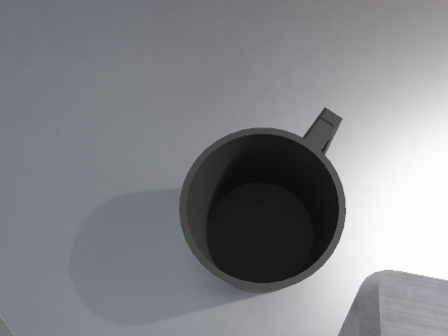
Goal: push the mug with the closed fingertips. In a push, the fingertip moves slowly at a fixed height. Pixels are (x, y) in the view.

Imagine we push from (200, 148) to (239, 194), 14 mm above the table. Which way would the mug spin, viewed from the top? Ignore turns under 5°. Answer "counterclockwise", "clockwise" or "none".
none
